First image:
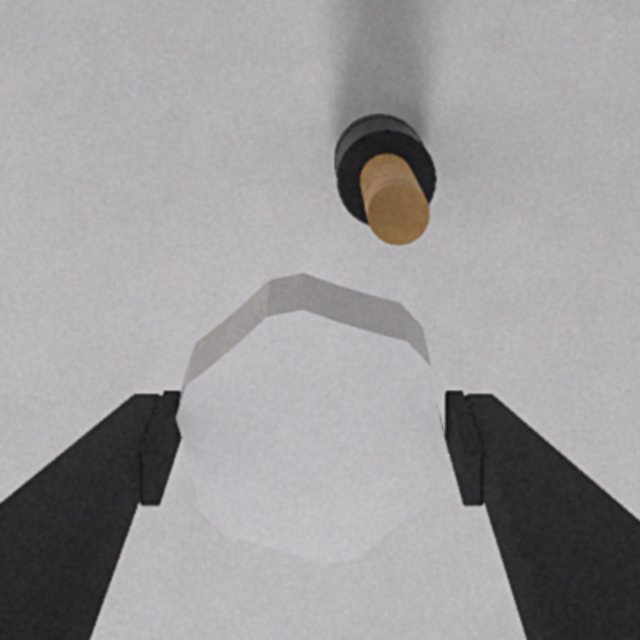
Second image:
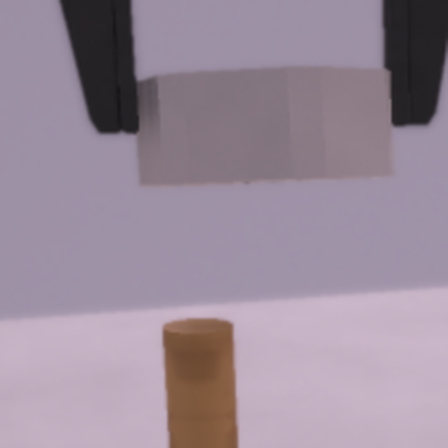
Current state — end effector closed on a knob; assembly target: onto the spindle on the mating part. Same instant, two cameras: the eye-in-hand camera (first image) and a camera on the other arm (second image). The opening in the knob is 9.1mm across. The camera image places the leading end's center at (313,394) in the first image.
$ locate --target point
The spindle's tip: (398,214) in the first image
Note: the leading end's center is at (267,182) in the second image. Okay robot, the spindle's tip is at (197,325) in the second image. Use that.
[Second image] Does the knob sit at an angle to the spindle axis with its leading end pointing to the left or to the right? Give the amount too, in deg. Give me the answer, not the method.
Right, 1°
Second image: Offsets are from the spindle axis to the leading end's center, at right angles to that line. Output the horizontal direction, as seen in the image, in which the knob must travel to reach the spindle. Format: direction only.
left
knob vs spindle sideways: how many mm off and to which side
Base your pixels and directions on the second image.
9.7 mm, right
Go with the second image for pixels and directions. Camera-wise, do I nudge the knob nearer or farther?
nearer
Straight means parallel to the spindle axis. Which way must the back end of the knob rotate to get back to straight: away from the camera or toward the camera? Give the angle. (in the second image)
Toward the camera, 8°
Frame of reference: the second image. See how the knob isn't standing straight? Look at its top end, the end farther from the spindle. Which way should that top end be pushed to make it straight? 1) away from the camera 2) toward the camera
2
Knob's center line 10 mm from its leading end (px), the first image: (314,427)
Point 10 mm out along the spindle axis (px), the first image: (402,225)
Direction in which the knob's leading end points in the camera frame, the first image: [-0.01, -0.29, 0.96]
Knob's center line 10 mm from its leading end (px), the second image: (262,106)
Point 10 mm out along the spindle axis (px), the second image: (193,245)
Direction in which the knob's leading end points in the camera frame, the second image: [0.04, 0.98, 0.20]
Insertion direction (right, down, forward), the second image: [0.00, 0.94, 0.33]
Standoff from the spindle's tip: 14.3 mm
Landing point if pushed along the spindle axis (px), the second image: (270,287)
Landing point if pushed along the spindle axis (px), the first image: (314,367)
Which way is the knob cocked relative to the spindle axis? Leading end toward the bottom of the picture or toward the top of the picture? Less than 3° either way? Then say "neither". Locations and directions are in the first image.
Up
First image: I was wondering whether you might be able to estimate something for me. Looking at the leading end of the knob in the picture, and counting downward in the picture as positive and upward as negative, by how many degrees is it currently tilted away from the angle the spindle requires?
-8°
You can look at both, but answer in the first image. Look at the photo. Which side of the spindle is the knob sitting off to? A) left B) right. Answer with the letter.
A
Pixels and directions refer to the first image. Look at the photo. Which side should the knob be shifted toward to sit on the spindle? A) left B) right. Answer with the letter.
B
